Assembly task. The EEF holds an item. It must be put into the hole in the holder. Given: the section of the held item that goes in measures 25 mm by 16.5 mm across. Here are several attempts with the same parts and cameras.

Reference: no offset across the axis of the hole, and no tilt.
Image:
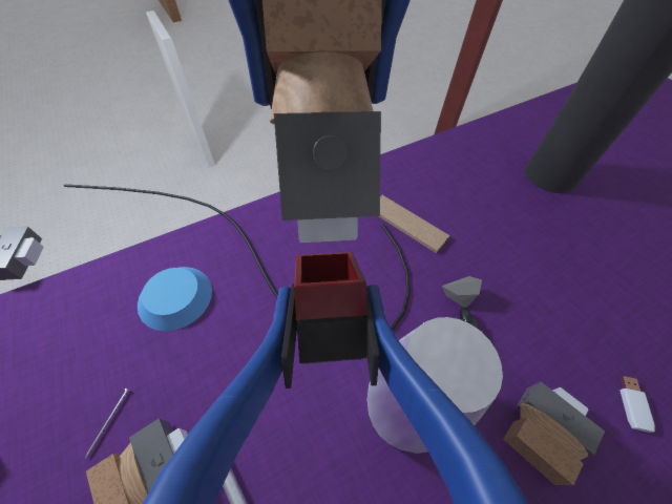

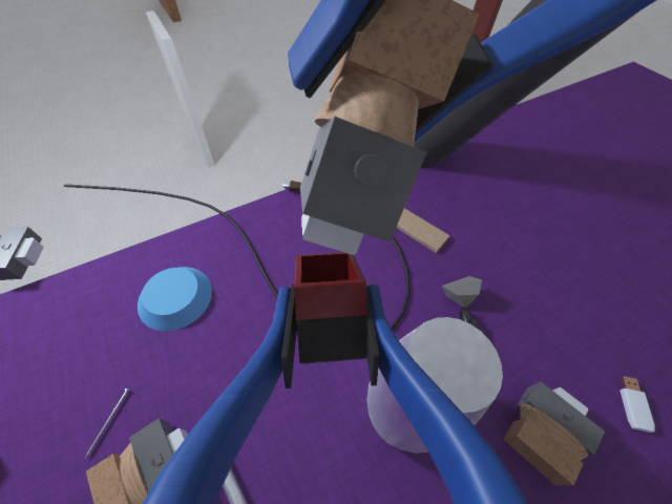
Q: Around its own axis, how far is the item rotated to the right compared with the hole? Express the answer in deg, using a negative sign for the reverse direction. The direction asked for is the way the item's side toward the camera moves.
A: 1
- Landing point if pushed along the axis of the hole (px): (326, 264)

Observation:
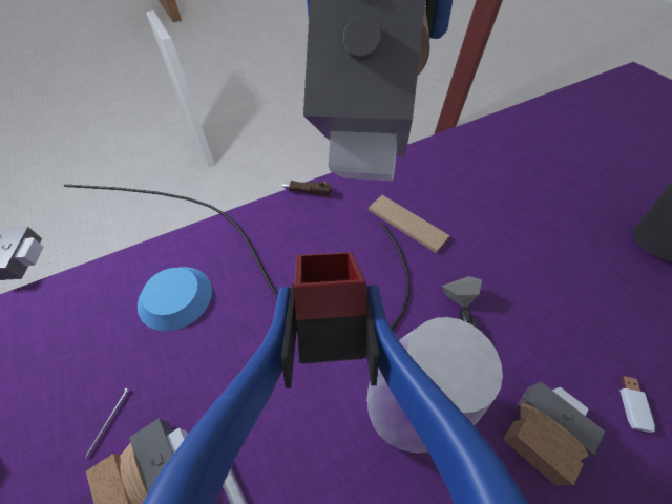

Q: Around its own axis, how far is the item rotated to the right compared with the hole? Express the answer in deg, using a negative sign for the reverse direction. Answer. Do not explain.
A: -16
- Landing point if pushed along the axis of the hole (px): (364, 270)

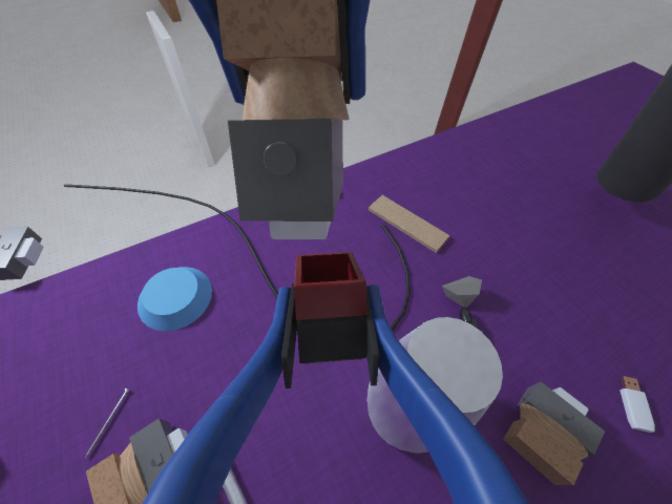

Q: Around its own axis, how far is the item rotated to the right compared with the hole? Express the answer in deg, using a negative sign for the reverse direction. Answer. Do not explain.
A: -9
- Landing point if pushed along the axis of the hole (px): (307, 263)

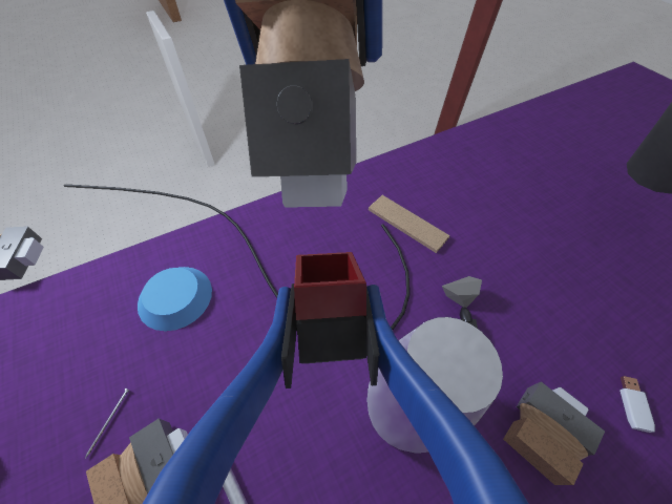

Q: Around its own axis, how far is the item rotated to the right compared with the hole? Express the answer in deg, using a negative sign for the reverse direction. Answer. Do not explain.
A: -10
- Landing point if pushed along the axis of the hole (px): (321, 265)

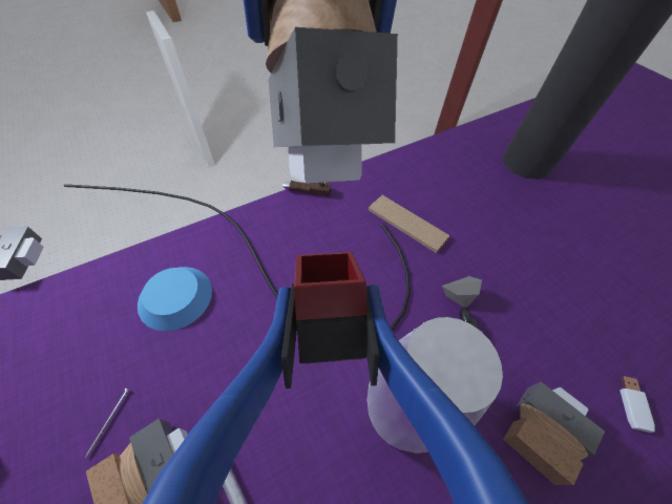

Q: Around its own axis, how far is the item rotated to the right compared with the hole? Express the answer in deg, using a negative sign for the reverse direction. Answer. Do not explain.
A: 11
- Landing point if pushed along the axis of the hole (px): (326, 262)
